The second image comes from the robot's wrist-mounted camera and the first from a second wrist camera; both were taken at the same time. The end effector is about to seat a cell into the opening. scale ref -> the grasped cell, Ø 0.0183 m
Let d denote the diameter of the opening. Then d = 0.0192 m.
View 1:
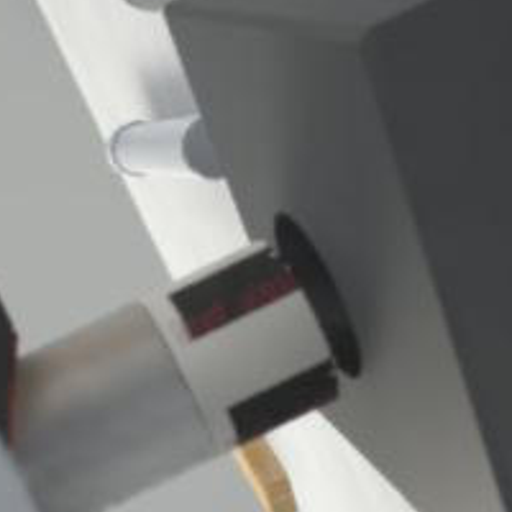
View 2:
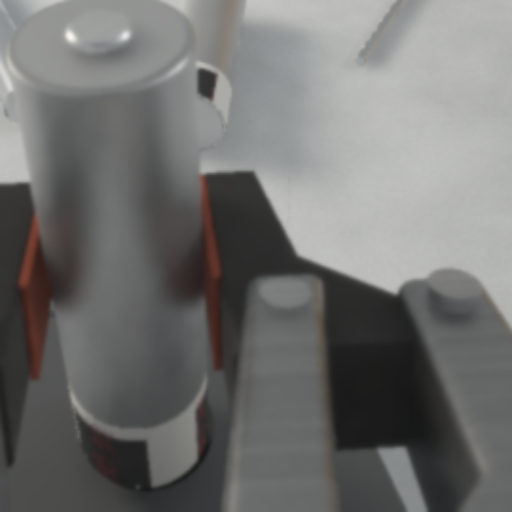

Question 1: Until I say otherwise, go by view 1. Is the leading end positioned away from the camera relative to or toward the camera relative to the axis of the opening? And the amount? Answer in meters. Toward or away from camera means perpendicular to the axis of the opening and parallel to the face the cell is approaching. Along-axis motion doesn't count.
0.0011 m toward
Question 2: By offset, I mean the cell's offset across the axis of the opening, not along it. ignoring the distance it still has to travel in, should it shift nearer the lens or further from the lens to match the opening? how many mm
further from the lens, 1.1 mm
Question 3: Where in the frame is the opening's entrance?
(315, 296)
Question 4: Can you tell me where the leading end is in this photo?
(299, 319)
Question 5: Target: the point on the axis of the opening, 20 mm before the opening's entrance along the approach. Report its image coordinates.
(141, 378)
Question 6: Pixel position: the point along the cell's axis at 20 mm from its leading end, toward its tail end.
(123, 404)
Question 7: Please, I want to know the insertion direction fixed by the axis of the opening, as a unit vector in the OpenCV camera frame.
[0.90, -0.43, -0.03]
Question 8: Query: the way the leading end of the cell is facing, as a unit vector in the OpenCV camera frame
[0.90, -0.44, -0.04]
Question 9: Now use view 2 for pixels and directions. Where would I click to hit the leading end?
(143, 424)
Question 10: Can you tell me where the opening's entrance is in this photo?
(147, 424)
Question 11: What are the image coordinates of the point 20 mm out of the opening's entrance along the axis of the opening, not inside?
(140, 336)
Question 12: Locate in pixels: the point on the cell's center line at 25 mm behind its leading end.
(130, 309)
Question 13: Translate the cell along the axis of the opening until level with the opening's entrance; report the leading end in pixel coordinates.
(144, 436)
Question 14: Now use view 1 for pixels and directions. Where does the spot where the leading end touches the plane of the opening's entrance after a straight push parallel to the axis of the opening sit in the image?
(324, 307)
